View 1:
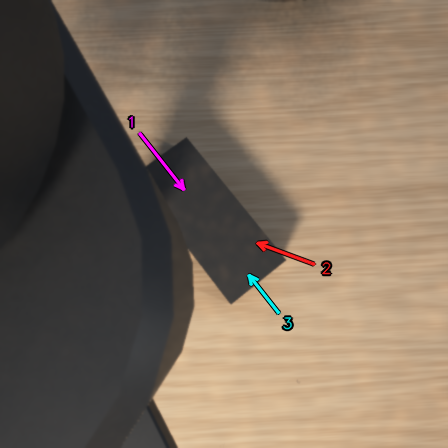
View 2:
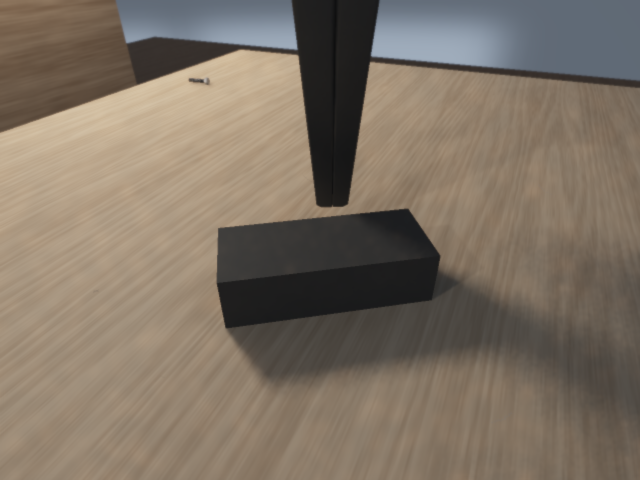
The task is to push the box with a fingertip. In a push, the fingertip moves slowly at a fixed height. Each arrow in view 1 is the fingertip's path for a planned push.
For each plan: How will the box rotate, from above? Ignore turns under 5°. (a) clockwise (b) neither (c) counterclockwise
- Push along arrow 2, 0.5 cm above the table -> a
